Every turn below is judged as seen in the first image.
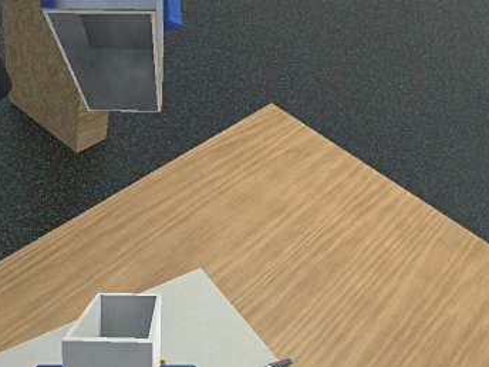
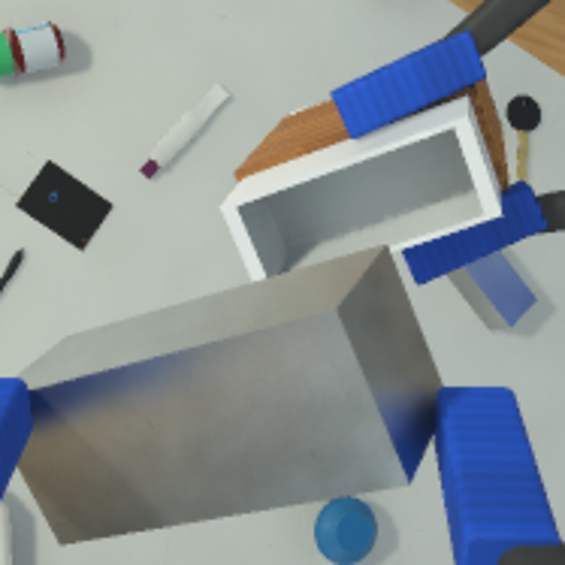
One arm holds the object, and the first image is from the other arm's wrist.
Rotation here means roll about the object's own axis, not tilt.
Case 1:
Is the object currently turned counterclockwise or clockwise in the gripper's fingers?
Clockwise

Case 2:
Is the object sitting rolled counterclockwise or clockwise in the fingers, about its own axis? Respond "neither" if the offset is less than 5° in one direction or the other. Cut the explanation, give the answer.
Clockwise
